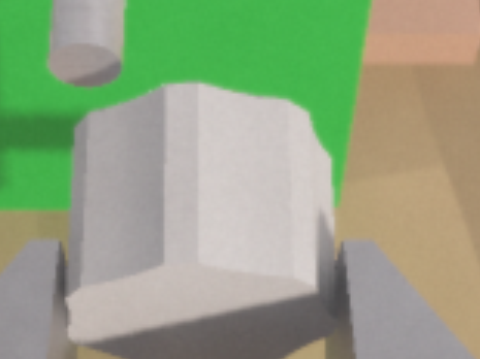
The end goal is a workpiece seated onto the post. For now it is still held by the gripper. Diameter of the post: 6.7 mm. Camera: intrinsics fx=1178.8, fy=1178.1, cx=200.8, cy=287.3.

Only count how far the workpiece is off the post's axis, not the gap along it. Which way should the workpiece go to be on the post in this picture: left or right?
left
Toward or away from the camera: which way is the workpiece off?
Away from the camera
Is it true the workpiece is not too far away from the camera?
No
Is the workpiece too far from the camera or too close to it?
Too far from the camera, by 6.5 mm.
